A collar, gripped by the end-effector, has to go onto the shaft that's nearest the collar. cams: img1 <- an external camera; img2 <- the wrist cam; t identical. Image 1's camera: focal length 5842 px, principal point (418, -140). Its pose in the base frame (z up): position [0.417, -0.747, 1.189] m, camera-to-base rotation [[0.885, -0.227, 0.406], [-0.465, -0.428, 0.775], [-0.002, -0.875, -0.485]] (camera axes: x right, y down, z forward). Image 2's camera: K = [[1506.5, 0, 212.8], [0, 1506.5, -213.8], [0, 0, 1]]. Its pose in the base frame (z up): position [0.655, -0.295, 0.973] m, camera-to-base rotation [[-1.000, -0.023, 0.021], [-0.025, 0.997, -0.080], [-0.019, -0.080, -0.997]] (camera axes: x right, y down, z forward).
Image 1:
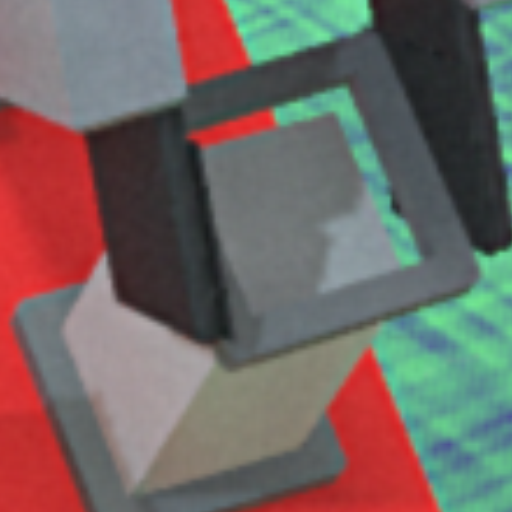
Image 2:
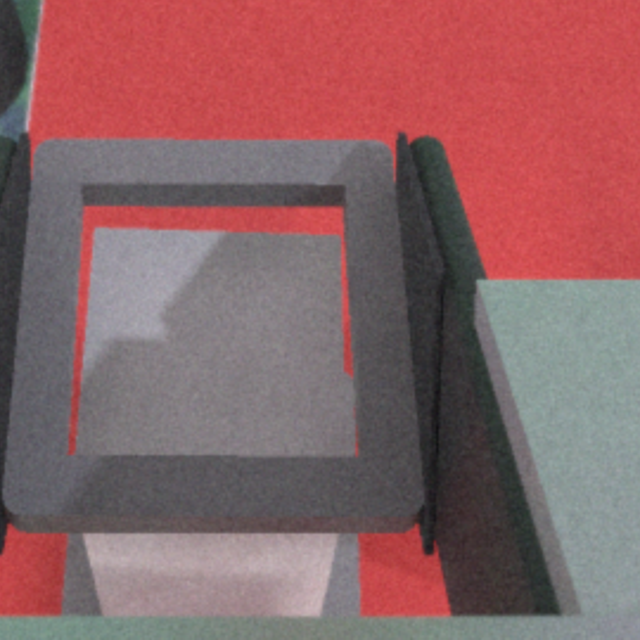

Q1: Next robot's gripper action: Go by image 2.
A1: Tilt the collar's tail end 3° toward the camera, pivoting on its leading end. Then slide it straight on.
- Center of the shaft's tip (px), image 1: (283, 222)
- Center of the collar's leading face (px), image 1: (294, 205)
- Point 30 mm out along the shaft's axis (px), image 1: (354, 108)
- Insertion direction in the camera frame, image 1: [-0.27, 0.46, 0.85]
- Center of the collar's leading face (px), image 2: (213, 332)
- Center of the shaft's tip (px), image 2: (213, 355)
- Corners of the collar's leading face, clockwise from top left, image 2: (38, 162), (387, 163), (420, 535), (5, 534)
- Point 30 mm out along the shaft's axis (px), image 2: (213, 199)
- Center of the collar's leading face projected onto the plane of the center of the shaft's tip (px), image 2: (213, 353)
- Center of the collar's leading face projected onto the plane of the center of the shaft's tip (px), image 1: (283, 223)
